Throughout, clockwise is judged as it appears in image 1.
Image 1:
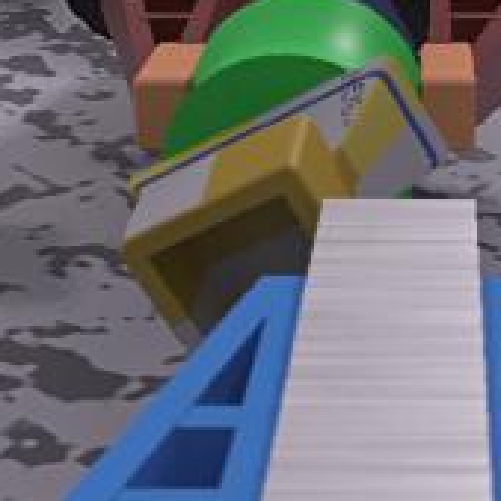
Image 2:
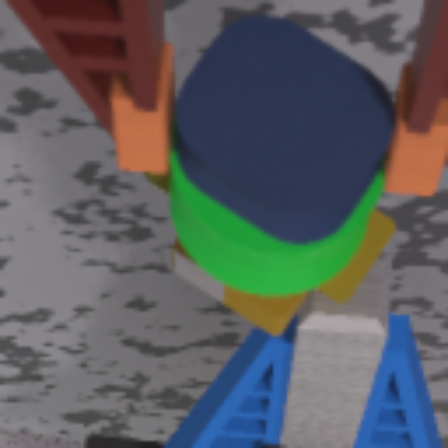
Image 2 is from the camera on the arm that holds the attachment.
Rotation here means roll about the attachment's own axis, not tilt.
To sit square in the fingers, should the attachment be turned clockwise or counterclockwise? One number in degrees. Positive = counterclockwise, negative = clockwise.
-28
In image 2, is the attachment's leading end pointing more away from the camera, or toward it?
Away
